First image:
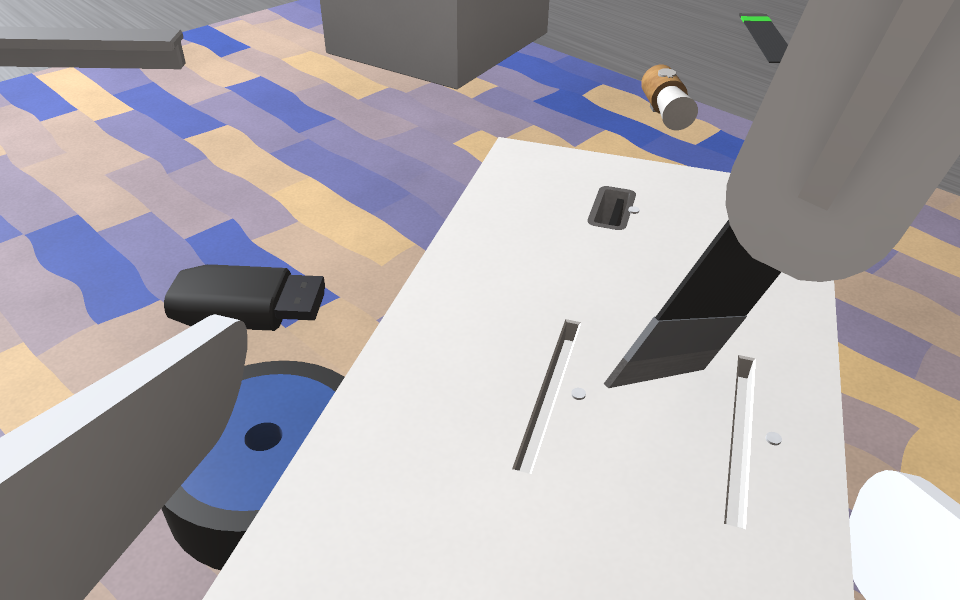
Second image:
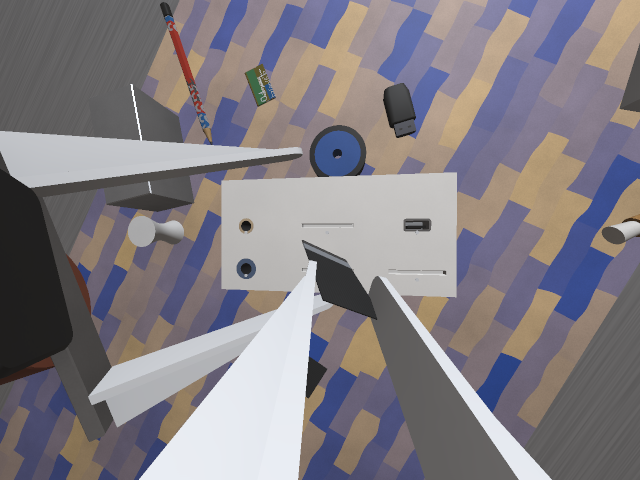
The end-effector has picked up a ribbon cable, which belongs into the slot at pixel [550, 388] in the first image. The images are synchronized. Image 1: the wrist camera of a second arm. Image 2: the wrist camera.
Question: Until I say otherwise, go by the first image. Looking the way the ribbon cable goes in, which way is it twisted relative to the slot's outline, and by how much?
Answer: Clockwise, 30°
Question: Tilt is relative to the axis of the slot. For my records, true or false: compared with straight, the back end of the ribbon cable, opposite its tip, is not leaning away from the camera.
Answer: False
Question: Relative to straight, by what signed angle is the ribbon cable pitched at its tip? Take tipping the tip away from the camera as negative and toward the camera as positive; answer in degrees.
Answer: +20°
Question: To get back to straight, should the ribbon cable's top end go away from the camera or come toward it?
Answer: Toward
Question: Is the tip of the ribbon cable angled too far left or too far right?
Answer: Too far left
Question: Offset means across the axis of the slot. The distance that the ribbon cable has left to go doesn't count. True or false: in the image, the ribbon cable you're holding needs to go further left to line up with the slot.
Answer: True
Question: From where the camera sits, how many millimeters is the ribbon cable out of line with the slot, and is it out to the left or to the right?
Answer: 14.2 mm, to the right
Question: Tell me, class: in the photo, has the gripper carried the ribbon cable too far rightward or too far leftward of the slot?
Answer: It has carried it too far rightward.
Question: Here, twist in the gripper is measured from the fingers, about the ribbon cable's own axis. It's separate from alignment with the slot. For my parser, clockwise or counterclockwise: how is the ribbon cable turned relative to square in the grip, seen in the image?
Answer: clockwise
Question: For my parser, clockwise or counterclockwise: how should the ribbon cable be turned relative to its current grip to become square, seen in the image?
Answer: counterclockwise
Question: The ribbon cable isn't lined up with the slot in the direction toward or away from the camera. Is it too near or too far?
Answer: Too near
